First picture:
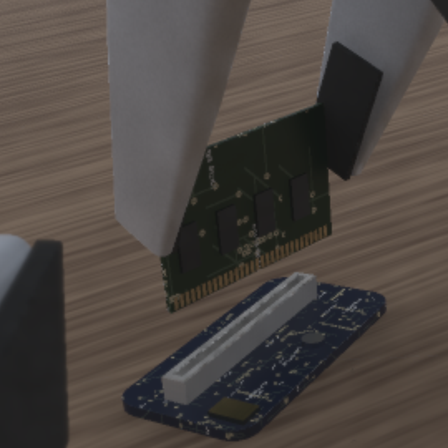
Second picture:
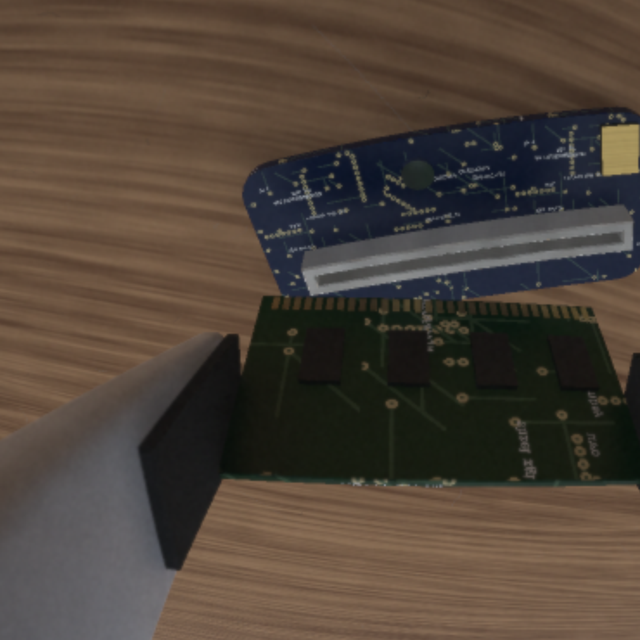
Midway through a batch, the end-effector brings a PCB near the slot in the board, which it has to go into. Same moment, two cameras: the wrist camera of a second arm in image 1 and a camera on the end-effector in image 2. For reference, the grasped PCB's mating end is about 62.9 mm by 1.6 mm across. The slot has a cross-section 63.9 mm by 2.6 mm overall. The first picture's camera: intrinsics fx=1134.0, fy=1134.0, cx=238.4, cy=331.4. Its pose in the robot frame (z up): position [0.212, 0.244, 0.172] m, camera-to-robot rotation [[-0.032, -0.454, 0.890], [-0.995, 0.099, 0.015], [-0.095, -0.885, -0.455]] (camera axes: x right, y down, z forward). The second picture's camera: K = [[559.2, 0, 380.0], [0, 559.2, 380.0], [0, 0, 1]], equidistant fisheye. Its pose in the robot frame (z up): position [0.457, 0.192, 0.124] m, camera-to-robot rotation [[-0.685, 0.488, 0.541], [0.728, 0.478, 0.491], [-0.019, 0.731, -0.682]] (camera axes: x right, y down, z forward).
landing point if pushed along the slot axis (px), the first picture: (258,308)
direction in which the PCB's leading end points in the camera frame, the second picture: [0.02, -0.73, 0.68]
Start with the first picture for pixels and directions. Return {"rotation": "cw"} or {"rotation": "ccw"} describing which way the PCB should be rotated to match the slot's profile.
{"rotation": "ccw"}
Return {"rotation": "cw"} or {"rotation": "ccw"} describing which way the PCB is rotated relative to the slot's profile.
{"rotation": "cw"}
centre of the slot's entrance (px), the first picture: (244,321)
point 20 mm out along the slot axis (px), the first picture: (237,255)
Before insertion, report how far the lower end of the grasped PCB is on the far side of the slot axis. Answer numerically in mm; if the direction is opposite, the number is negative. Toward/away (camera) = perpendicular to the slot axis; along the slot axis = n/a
+7.6
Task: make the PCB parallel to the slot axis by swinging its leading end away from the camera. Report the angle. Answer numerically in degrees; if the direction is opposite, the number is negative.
0.0
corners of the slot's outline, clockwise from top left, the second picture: (315,276), (622,232), (622,243), (318,286)
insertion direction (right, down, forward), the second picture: [0.02, -0.73, 0.68]
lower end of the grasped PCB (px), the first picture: (254,271)
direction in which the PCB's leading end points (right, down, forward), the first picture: [0.09, 0.89, 0.46]
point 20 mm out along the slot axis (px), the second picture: (481,322)
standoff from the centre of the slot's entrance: 11.4 mm
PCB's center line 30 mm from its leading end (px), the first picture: (244,168)
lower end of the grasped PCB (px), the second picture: (430,302)
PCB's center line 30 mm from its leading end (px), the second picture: (439,429)
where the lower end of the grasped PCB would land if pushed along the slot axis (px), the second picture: (428,266)
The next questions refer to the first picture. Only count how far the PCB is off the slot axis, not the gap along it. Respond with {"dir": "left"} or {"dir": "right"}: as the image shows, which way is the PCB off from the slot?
{"dir": "right"}
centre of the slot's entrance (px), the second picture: (470,256)
